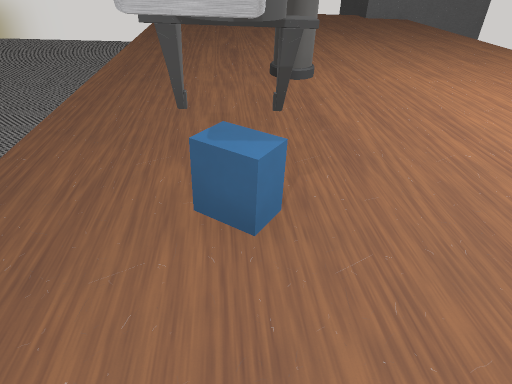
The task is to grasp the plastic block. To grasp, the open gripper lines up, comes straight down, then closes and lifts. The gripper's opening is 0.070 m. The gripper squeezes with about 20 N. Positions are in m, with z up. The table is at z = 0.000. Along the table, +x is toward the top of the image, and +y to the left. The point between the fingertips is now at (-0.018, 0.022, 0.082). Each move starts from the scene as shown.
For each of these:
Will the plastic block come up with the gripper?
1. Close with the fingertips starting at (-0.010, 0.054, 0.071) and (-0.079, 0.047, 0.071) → No.
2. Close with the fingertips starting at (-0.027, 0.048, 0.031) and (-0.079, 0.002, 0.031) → No.
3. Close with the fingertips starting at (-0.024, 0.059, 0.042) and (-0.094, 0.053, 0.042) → No.
